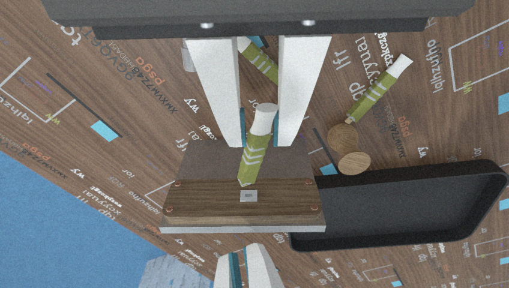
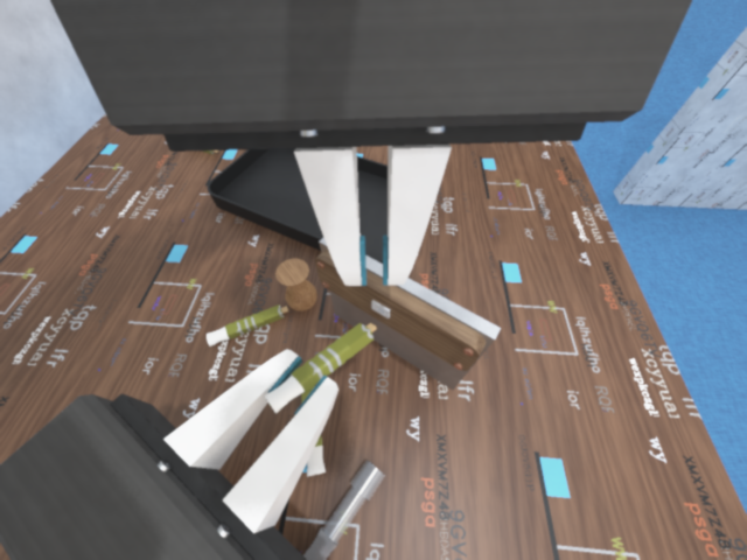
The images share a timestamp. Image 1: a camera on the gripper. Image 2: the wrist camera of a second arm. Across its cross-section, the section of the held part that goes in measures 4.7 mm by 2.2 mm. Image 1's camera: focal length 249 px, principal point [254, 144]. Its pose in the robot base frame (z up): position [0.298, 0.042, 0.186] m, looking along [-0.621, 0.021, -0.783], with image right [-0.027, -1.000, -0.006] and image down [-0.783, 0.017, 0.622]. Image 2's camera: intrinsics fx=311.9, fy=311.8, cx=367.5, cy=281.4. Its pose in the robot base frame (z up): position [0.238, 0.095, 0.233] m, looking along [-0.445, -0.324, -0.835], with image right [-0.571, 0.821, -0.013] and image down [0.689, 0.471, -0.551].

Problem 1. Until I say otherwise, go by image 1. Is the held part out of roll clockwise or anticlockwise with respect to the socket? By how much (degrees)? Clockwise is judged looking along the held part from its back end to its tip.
Unclear from this view: probably between 0° and 43° anticlockwise. I'd look again from closer, or from another side.
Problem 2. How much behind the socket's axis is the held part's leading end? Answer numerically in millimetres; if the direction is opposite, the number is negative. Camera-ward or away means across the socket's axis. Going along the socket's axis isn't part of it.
0.2
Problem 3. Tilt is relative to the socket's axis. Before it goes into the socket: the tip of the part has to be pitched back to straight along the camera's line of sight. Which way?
Toward the lens
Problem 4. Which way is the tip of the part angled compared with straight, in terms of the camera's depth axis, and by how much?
Away from the camera, 9°
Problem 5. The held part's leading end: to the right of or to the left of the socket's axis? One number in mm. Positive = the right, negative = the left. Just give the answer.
-2.4
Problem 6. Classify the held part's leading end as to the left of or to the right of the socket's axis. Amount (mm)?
2.4 mm left
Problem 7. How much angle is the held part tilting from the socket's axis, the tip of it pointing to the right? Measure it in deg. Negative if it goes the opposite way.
-12
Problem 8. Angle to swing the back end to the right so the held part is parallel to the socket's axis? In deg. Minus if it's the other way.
-12
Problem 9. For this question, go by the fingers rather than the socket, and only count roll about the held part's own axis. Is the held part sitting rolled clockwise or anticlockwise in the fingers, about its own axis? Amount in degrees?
Hard to tell from this view: probably between 4° anticlockwise and 48° anticlockwise. A closer look or another angle would help.
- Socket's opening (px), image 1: [248, 195]
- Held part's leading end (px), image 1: [244, 184]
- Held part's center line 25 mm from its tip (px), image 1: [251, 160]
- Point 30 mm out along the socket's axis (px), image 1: [246, 162]
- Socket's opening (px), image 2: [380, 310]
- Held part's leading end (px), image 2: [373, 326]
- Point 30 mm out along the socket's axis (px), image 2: [348, 351]
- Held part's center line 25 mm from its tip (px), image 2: [338, 352]
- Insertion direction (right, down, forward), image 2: [0.57, -0.69, 0.45]
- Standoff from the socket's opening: 10.5 mm
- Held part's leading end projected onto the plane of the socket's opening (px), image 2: [383, 312]
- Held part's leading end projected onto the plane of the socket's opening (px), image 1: [245, 195]
